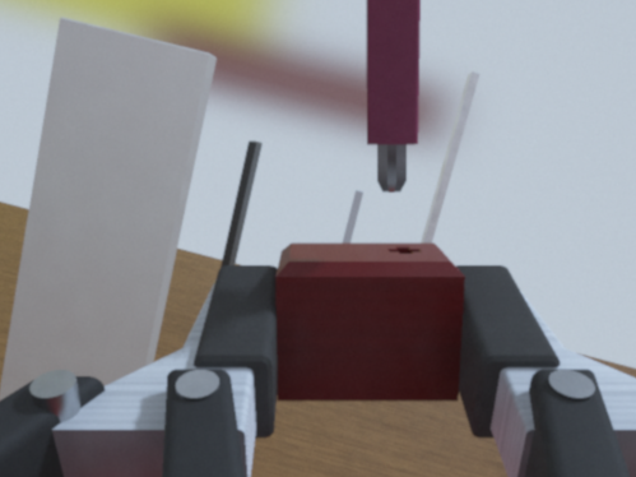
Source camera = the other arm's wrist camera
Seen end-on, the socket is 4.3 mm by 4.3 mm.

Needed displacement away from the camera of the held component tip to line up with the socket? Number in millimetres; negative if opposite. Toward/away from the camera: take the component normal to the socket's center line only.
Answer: +5.1

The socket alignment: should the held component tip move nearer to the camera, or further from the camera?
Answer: further

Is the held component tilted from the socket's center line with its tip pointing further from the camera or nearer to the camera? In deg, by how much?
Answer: 0 degrees

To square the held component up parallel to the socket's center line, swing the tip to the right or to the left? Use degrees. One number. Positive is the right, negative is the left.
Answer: -1

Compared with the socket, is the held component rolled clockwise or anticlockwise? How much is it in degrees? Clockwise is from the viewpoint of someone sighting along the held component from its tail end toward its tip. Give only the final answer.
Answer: clockwise, 6 degrees

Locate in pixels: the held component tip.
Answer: [391, 191]

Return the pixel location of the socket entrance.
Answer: [404, 250]

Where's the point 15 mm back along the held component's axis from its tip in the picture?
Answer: [392, 72]

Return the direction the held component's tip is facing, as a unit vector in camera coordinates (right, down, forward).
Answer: [0.02, 0.98, 0.22]

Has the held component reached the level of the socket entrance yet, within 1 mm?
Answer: no

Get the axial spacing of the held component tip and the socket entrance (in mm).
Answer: 9.0 mm

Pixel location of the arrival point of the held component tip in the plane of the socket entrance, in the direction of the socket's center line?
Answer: [389, 258]
